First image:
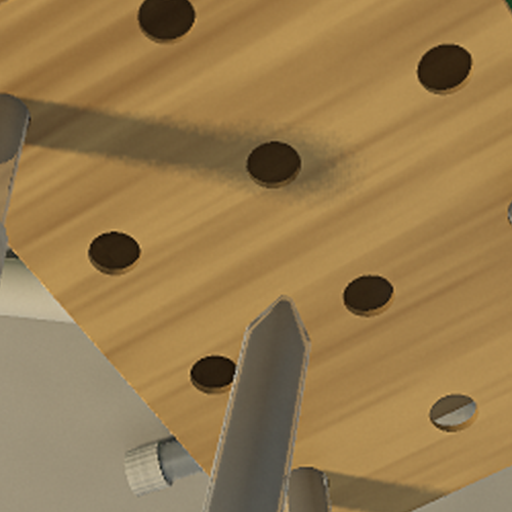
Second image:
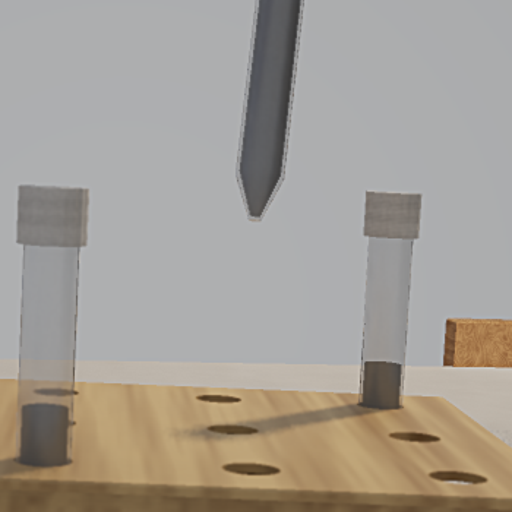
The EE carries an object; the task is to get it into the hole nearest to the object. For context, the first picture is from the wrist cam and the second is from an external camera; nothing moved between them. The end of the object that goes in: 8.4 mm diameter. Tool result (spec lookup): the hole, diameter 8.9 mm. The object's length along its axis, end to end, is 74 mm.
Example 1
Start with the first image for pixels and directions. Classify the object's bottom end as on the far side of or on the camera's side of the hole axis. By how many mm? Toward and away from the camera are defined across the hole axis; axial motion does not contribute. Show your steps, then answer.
The first image: tip at (285, 301), hole at (273, 165)
The second image: tip at (254, 220), hole at (232, 429)
Let g be the gap along the axis, d the offset away from the first image's camera, and s the offset to the right in the first image
s ≈ -1.4 mm
In the first image it looks 17.9 mm out along the axis: 0.53 g + 0.85 d + 0.01 s = 17.9
In the second image it looks 35.7 mm out along the axis: 0.98 g + 0.06 d - 0.18 s = 35.7
Solving: g = 36.3 mm, d = -1.5 mm
Answer: Camera's side, 1.5 mm
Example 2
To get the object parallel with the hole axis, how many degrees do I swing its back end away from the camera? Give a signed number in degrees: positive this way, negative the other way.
-1
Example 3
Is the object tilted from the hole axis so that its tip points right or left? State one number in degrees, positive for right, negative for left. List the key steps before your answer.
Tip at (285, 301)
30 mm back along its center line: (248, 483)
If it were straight, that would be at (312, 479)
The difference has a component of 63.7 px left
At about 9.21 px/mm, that's 63.7 / 9.21 = 6.9 mm
Its back end leans asin(6.9 / 30) = 13° that way, so its tip points right
Answer: 13
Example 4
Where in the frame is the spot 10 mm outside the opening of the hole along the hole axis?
(279, 199)
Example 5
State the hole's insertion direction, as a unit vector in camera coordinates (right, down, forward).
[0.00, -0.41, 0.91]
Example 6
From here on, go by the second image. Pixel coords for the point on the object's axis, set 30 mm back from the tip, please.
(274, 50)
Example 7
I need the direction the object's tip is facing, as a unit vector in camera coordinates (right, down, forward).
[-0.12, 0.99, -0.11]
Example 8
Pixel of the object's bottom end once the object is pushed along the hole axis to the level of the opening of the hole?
(243, 429)
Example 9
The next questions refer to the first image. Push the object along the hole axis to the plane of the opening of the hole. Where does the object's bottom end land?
(264, 158)
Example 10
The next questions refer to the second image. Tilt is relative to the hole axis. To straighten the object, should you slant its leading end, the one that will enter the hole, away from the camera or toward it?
away
